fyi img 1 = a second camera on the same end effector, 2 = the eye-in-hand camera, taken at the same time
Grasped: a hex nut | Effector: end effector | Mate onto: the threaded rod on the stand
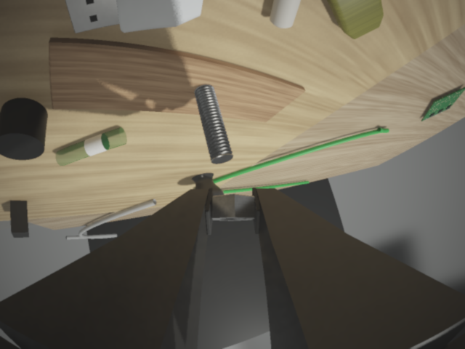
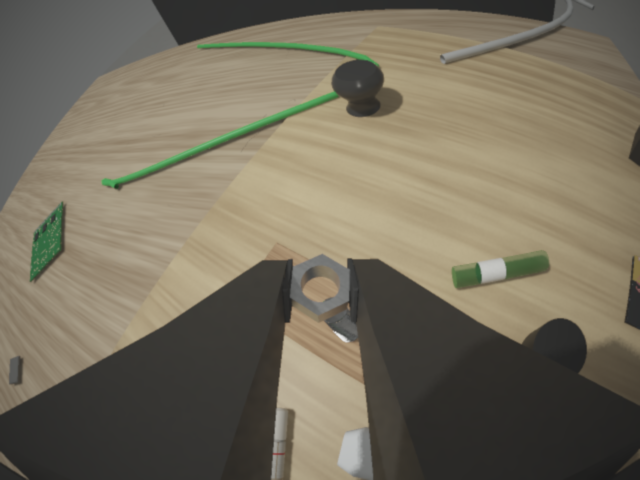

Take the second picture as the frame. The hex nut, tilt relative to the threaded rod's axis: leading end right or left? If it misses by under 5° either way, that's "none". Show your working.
Leading end at [320, 293]
10 mm back along its center line: [320, 277]
If it were straight, that would be at [308, 278]
The difference has a component of 11.1 px right
At about 4.58 px/mm, that's 11.1 / 4.58 = 2.4 mm
Its rear end leans asin(2.4 / 10) = 14° that way, so its leading end points left
So: Left

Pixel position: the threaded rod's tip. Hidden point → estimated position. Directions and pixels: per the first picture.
[222, 159]

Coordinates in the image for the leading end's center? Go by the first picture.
[232, 197]

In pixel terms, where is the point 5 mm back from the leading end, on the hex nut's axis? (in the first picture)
[232, 213]

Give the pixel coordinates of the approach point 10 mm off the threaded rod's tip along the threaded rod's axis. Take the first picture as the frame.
[229, 188]

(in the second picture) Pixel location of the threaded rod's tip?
[332, 309]

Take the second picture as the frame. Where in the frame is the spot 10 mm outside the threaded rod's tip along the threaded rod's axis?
[323, 298]

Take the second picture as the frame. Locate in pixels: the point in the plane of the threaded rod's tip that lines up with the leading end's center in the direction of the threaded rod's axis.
[332, 309]

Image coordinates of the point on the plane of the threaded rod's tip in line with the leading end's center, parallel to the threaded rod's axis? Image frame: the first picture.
[222, 160]

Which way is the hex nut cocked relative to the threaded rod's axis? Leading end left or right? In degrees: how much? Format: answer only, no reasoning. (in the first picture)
Right, 14°

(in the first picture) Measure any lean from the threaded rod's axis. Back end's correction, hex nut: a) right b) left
a
